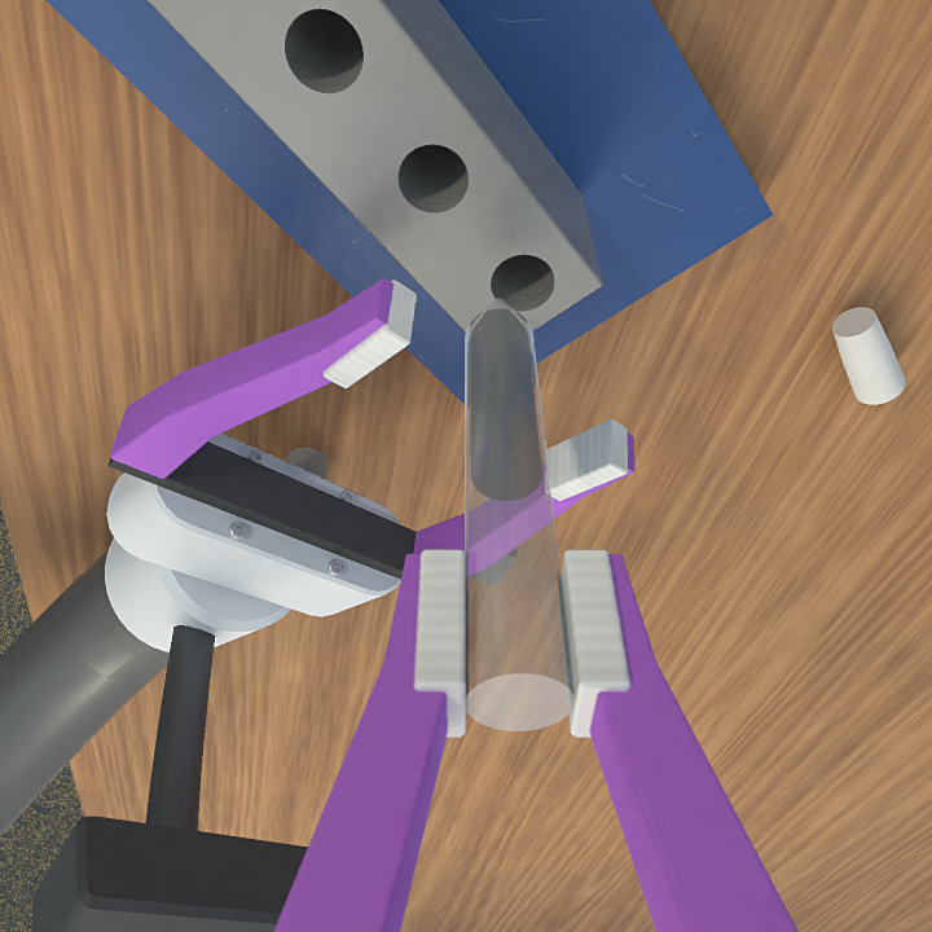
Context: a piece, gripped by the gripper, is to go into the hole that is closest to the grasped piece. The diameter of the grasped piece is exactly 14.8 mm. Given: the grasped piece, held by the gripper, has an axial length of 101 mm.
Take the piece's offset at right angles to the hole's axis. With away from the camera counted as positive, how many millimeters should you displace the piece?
2.5 mm
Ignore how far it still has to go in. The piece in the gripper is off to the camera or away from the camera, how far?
To the camera, 2.5 mm.
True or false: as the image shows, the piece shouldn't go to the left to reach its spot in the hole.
True
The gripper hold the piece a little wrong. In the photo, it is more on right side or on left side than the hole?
Left side
